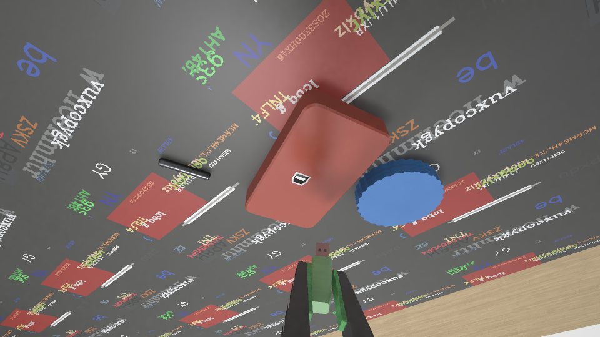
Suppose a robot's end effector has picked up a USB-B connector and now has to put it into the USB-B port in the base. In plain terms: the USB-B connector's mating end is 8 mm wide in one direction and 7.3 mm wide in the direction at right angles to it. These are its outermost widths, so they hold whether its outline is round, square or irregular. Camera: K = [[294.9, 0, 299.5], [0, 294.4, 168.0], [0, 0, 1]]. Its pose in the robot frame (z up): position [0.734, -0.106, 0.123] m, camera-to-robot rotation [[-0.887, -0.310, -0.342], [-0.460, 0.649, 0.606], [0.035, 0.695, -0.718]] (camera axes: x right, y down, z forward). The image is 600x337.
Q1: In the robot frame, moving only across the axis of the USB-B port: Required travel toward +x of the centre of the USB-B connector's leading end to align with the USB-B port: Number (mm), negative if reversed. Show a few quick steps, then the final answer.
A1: Move to the right ≈ -10.8 mm, along [-0.85, -0.53, 0.00]
Move further from the camera ≈ -29.8 mm, along [-0.53, 0.85, 0.00]
x: -10.8 × -0.85 + -29.8 × -0.53 = 25.0 mm
So: 25.0
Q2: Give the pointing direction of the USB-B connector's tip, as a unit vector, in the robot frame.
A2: [-0.20, 0.06, -0.98]
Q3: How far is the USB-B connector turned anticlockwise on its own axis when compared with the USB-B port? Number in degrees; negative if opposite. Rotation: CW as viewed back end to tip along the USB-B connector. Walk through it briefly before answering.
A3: Across its tip, its midline runs from (316, 246) to (329, 247)
Matched to the USB-B port, that would run from (317, 244) to (328, 249)
So it's rolled about 29° anticlockwise
So: 29
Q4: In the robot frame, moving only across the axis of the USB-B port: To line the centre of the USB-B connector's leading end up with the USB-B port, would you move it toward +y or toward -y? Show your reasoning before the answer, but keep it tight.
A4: Move to the right ≈ -10.8 mm, along [-0.85, -0.53, 0.00]
Move further from the camera ≈ -29.8 mm, along [-0.53, 0.85, 0.00]
y: -10.8 × -0.53 + -29.8 × 0.85 = -19.6 mm
So: -y
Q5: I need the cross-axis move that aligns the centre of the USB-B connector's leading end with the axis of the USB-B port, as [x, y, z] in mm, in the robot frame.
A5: [24.8, -19.7, 0.0]
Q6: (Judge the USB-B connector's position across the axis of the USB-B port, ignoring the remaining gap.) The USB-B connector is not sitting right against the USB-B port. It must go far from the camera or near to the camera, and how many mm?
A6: Near to the camera, by 29.8 mm.
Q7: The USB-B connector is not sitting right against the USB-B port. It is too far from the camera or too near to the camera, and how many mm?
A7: Too far from the camera, by 29.8 mm.
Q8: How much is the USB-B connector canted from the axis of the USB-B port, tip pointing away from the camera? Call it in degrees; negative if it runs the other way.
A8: 9
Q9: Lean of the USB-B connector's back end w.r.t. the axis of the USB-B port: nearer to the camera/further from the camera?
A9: nearer
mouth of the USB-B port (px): (300, 179)
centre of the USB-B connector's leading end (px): (322, 246)
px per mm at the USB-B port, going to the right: 1.6
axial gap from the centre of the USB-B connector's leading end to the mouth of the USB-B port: 30.5 mm
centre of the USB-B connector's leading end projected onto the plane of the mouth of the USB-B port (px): (318, 207)
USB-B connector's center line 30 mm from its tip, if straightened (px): (327, 295)
